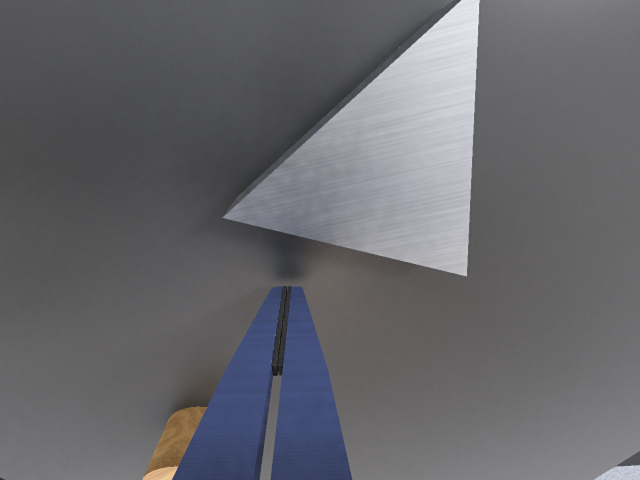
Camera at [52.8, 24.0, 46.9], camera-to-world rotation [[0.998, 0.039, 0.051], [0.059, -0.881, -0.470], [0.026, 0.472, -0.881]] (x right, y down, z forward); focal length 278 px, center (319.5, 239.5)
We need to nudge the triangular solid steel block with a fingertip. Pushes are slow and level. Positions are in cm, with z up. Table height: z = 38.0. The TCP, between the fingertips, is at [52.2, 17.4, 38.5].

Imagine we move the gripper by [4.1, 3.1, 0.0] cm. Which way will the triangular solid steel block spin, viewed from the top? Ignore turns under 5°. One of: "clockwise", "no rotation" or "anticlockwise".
anticlockwise

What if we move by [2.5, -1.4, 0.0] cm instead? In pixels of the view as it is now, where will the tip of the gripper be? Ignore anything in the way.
[350, 319]
